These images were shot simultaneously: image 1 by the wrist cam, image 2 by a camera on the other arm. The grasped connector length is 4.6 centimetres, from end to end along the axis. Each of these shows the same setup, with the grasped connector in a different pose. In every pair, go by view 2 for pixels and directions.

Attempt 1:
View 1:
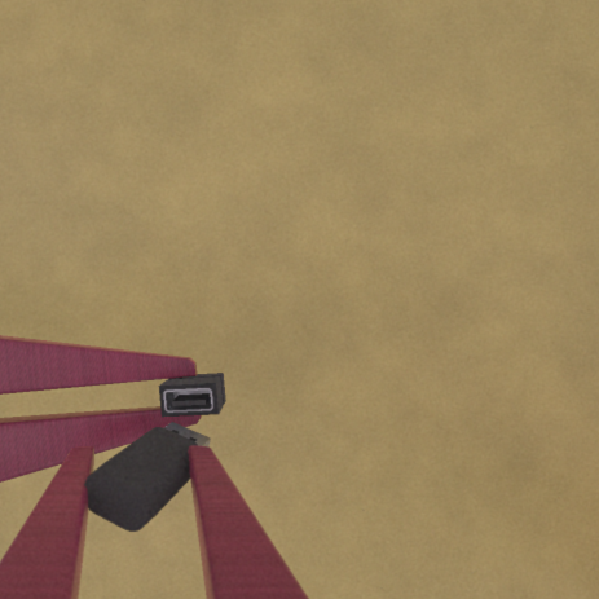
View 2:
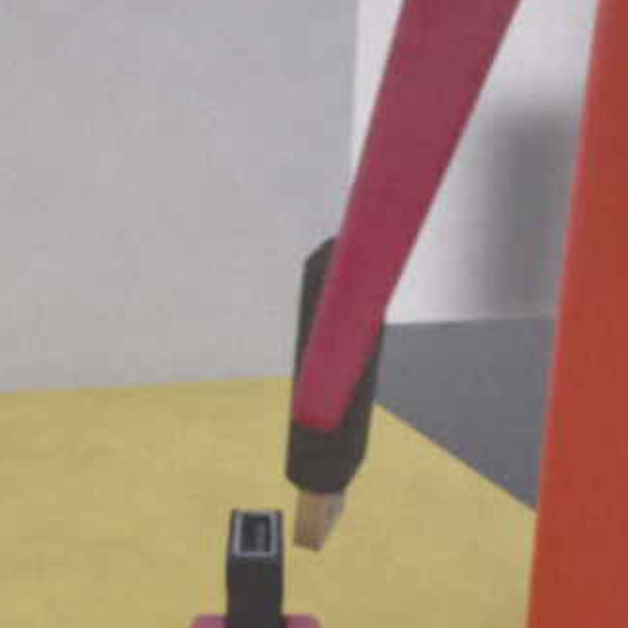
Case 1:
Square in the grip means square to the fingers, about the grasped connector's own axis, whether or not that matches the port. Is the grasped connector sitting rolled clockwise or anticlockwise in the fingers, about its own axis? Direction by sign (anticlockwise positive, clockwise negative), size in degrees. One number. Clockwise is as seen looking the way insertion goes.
-16

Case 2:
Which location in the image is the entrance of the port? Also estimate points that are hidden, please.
[255, 532]

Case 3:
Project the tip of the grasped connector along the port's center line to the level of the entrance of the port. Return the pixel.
[318, 534]

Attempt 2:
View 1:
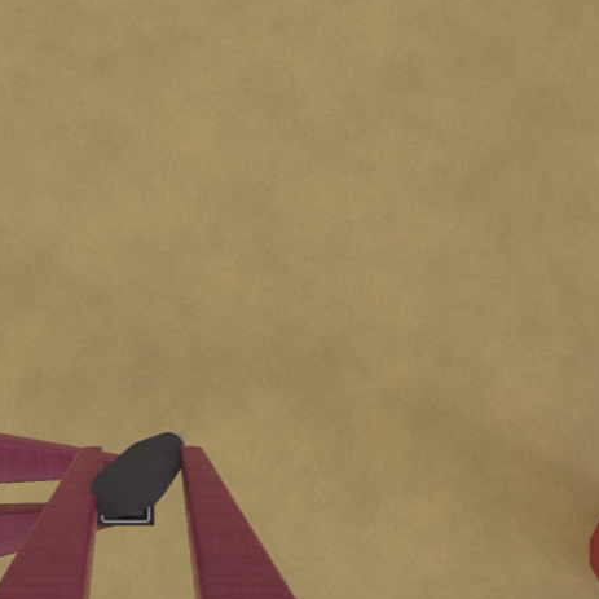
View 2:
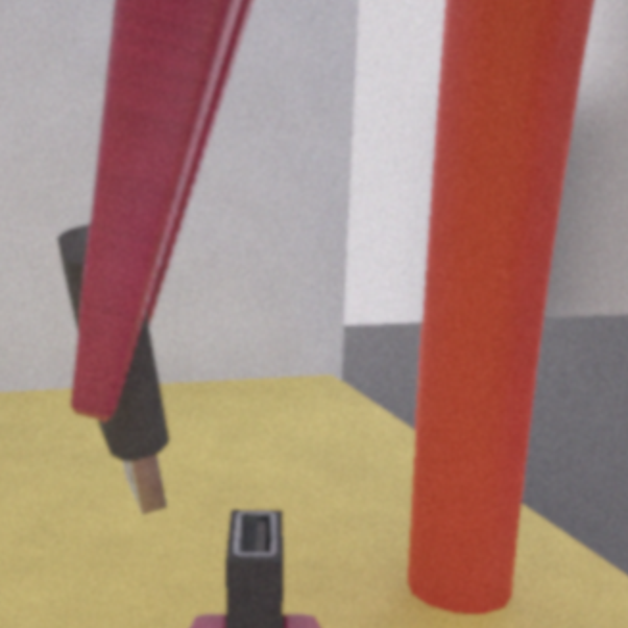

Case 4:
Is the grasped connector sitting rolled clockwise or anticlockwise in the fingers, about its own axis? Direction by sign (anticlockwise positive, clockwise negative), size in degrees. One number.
+21

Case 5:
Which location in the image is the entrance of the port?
[255, 532]

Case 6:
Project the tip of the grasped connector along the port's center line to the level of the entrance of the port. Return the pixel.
[146, 499]

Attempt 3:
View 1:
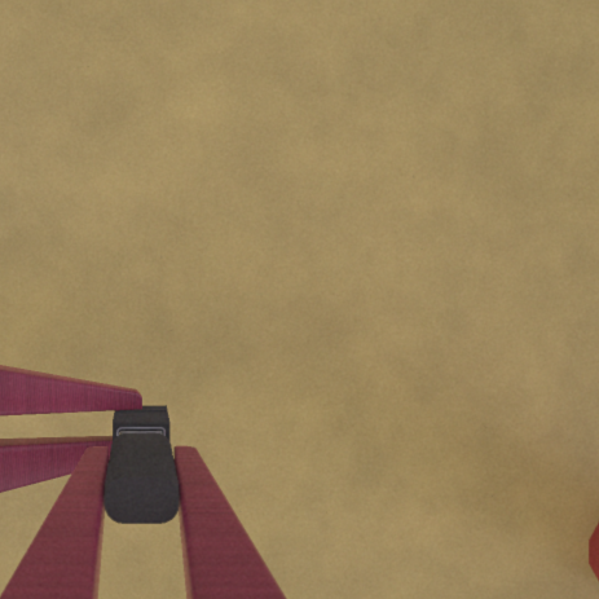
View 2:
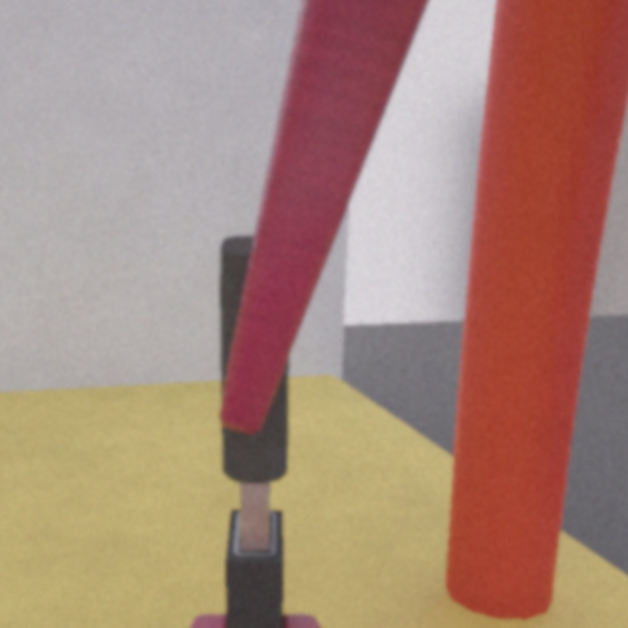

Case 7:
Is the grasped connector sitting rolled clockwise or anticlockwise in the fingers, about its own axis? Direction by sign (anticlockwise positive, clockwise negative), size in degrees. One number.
0

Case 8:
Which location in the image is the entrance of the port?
[255, 532]

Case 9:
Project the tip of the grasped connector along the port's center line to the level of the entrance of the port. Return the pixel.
[255, 532]

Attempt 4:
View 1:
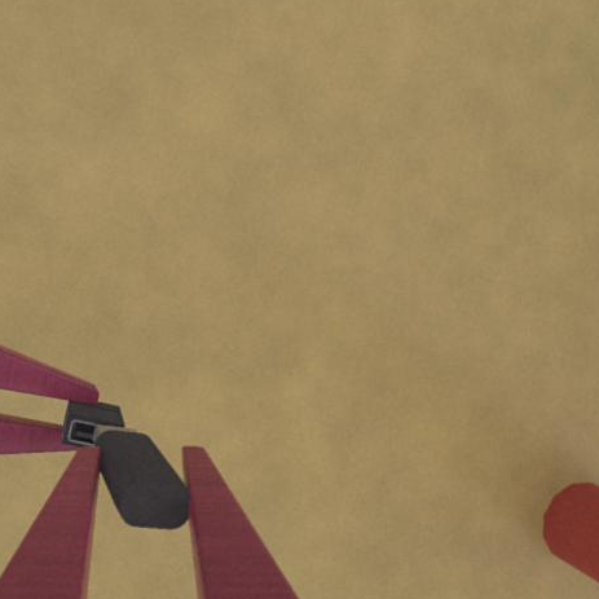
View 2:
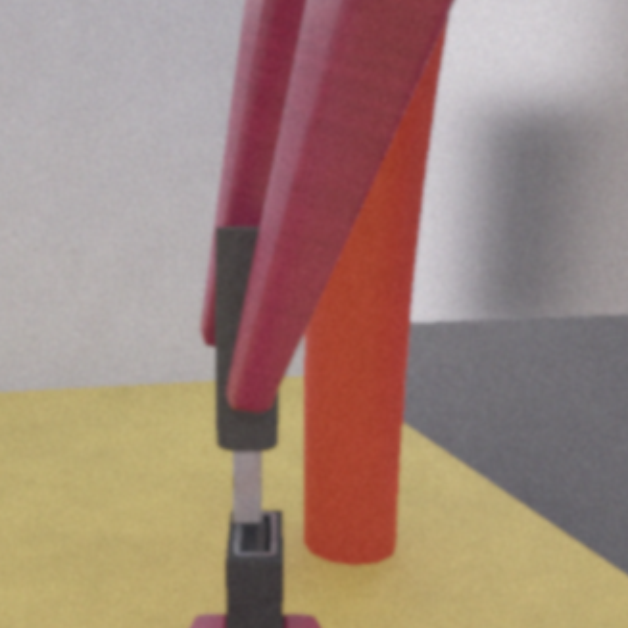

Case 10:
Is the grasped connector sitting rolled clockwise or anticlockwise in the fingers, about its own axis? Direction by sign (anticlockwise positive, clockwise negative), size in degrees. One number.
-11

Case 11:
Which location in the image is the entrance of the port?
[255, 532]

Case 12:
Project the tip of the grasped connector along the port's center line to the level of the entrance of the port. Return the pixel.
[246, 515]

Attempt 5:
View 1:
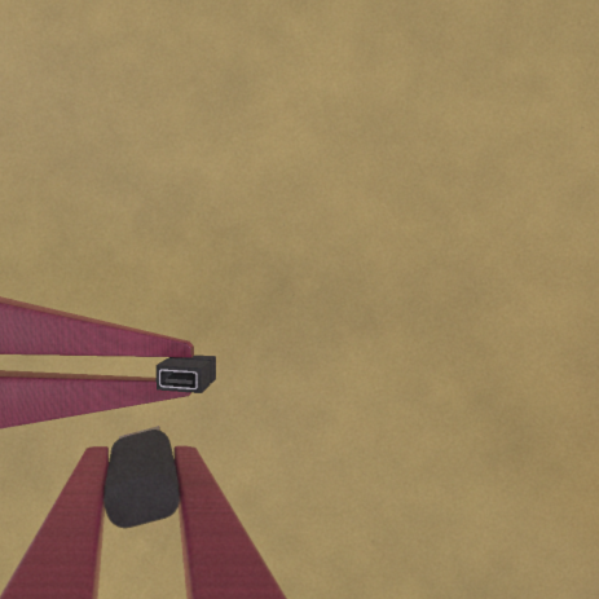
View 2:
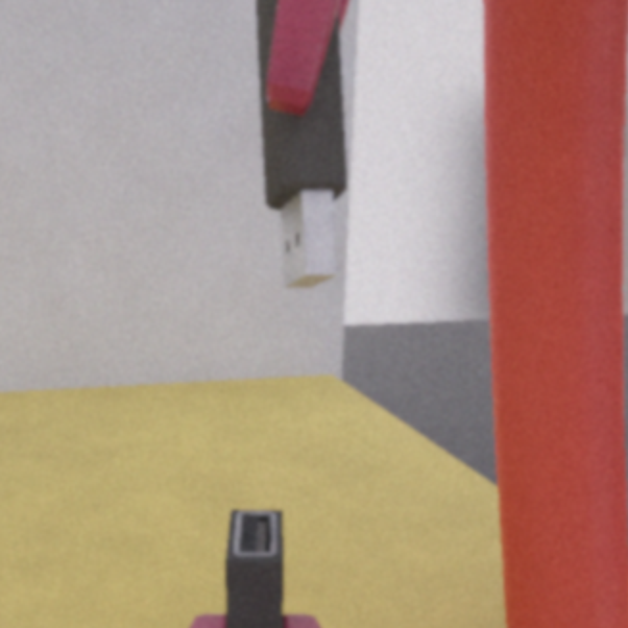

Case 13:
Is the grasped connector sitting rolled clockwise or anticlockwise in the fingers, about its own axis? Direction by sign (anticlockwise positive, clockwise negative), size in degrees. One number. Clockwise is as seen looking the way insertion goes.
+15

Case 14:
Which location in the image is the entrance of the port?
[255, 532]

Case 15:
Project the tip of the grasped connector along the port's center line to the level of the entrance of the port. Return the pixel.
[304, 529]

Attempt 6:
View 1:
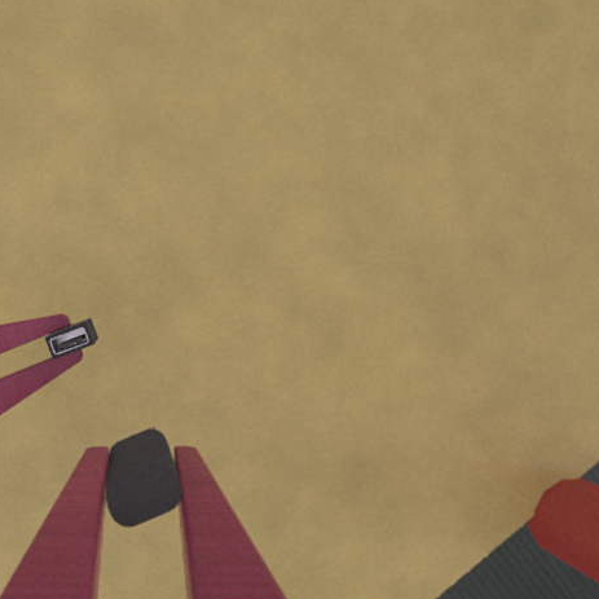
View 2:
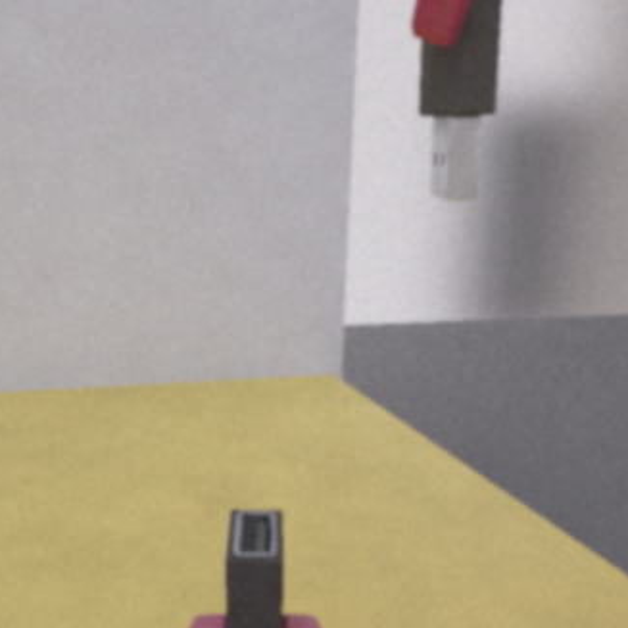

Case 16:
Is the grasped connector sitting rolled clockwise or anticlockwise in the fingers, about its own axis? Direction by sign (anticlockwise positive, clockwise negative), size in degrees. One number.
+22

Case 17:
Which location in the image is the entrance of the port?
[255, 532]

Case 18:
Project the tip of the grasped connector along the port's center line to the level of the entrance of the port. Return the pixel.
[430, 489]
